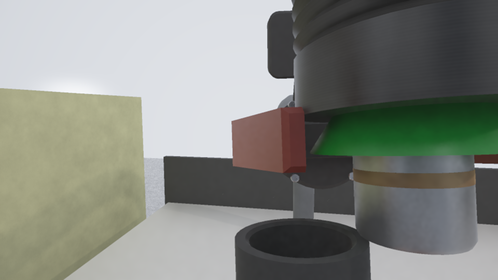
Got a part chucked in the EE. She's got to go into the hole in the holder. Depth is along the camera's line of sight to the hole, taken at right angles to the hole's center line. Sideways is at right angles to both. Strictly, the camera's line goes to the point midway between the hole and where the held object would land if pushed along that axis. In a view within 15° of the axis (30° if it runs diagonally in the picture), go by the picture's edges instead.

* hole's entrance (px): x=299, y=235
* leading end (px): x=411, y=235
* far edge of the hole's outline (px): x=306, y=221
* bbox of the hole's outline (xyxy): [248, 221, 352, 256]
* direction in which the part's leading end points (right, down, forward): [0.03, 1.00, -0.01]
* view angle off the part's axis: 73.2 degrees
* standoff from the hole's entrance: 0.2 mm
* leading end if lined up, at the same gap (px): x=299, y=235
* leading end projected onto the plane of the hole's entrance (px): x=411, y=235
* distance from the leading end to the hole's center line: 29.2 mm
